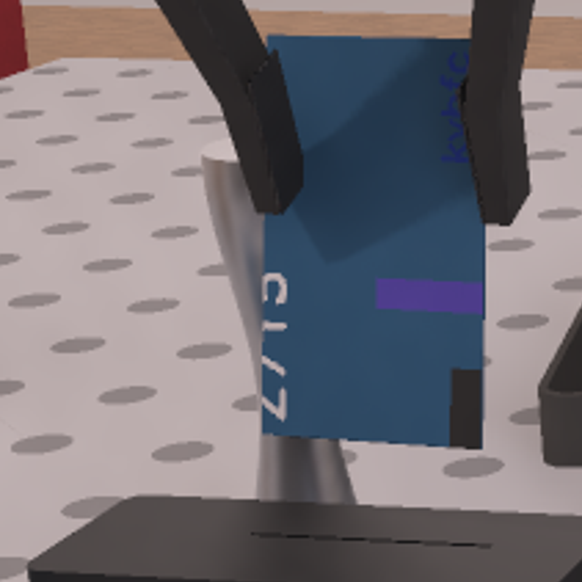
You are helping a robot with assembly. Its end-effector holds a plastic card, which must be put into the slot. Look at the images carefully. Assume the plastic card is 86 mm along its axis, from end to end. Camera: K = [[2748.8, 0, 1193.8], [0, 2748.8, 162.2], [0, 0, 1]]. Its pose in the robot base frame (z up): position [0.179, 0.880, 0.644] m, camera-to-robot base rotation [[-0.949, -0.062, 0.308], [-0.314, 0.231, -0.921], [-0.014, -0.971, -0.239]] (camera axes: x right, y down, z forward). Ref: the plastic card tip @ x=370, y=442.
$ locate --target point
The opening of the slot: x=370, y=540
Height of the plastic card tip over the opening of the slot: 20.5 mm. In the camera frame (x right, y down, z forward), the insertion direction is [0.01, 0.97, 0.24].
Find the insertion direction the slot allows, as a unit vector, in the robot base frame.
[0.00, 0.00, -1.00]
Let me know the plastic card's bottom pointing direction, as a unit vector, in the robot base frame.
[-0.03, 0.21, -0.98]
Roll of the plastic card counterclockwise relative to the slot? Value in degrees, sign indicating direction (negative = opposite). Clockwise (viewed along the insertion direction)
-8.5
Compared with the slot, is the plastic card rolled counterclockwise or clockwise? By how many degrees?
8.5 deg clockwise
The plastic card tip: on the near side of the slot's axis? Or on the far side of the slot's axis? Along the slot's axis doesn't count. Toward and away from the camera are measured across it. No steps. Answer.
Far side
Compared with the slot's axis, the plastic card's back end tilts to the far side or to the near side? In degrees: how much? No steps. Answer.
10.9 deg to the far side
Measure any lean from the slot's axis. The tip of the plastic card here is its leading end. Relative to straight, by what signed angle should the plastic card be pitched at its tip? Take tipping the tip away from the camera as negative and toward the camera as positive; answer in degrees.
-10.9°
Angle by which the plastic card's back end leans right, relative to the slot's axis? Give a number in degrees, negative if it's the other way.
5.6
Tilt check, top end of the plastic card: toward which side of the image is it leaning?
Right
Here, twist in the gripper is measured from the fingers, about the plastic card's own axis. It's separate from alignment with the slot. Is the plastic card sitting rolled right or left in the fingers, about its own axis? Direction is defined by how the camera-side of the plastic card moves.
Left
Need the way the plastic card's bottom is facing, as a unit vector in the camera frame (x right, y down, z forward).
[-0.02, 1.00, 0.03]
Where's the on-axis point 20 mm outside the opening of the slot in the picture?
x=362, y=451
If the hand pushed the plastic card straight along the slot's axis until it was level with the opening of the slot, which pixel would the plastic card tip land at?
x=379, y=532
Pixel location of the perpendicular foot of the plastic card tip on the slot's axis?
x=362, y=448
